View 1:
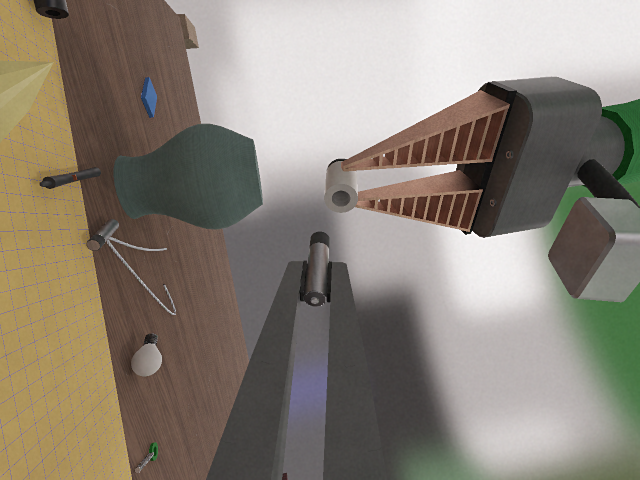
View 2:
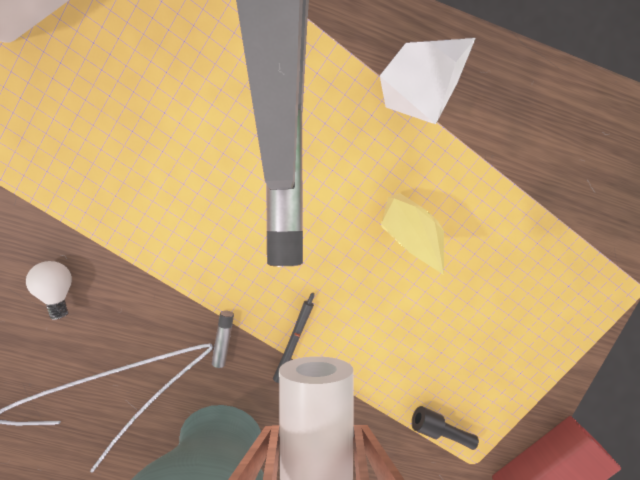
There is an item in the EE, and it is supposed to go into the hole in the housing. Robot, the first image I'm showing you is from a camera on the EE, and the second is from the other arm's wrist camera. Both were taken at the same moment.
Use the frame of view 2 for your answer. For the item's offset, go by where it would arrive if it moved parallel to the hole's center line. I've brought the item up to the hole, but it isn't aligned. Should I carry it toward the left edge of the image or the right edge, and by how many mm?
The right edge, 8.6 mm

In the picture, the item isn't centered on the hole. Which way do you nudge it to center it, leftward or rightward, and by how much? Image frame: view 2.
Rightward, 8.6 mm

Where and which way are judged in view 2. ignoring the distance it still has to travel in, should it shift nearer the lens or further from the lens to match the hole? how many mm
nearer the lens, 11.4 mm

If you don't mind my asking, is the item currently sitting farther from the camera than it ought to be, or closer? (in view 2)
farther

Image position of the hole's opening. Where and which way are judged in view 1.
x=341, y=198

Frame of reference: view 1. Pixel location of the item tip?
x=320, y=238

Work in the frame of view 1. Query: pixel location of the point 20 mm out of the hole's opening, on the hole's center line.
x=340, y=218

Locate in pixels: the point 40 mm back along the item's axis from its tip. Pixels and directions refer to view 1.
x=315, y=292

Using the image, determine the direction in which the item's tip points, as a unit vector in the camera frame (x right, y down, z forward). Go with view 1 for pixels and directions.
[0.05, -0.62, 0.78]

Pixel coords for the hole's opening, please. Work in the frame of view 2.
x=316, y=369

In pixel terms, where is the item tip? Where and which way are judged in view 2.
x=285, y=264

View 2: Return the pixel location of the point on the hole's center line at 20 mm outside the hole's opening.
x=316, y=295

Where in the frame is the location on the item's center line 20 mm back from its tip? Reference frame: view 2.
x=284, y=195

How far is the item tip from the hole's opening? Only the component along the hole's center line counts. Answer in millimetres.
26.9 mm

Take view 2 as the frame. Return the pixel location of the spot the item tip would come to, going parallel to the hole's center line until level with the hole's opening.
x=285, y=355

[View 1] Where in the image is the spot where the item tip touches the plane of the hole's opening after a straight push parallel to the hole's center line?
x=322, y=211
